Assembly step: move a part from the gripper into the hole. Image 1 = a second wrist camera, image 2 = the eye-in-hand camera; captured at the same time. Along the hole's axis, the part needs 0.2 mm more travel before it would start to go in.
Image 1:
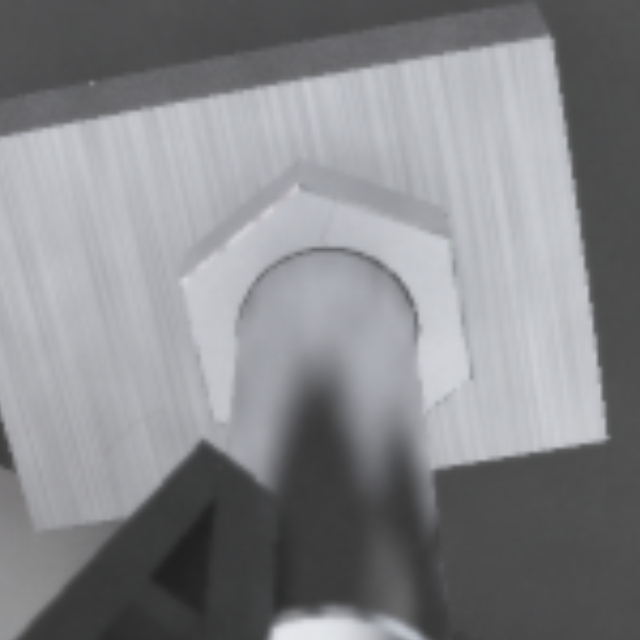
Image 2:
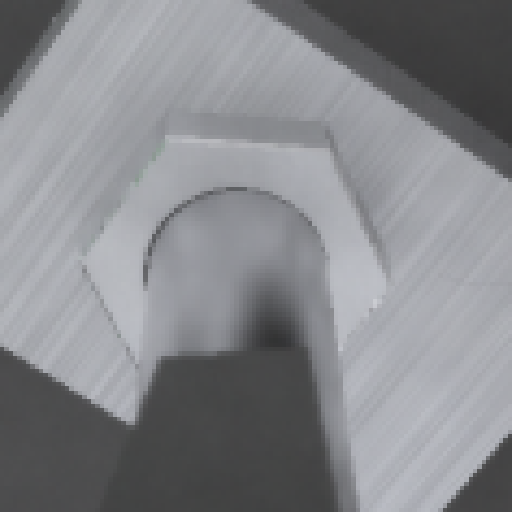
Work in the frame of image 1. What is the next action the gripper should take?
It's lined up and straight, so guide it straight in.
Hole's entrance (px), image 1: (328, 331)
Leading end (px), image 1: (326, 333)
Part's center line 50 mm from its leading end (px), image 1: (328, 617)
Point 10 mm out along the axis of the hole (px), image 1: (328, 375)
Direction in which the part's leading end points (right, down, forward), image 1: [0.05, -0.41, 0.91]
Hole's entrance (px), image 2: (236, 273)
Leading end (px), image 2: (238, 274)
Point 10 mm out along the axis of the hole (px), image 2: (237, 318)
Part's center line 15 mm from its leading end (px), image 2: (239, 342)
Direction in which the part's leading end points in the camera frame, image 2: [0.04, -0.40, 0.91]
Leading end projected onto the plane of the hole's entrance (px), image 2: (238, 273)
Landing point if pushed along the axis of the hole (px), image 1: (326, 333)
